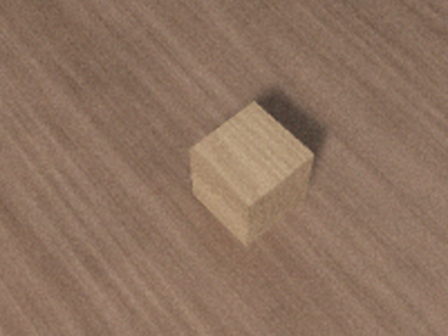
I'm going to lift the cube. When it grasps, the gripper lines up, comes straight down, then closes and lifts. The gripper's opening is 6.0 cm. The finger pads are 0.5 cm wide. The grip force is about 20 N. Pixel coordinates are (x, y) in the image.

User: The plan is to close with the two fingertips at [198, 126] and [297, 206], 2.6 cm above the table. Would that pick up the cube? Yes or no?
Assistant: Yes
